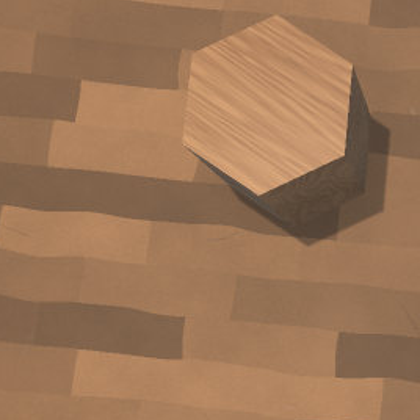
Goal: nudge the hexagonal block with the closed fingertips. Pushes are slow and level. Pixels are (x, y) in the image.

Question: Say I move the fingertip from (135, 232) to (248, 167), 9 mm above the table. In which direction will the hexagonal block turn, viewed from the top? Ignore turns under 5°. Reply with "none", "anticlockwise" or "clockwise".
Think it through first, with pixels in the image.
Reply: In the image, it goes mostly right.
The center of mass is at (285, 129). Projected to the push's height, it's at (293, 140).
The push's line passes through the center of mass.
Pushing right, through the center of mass, slides it with almost no turn.
Answer: none
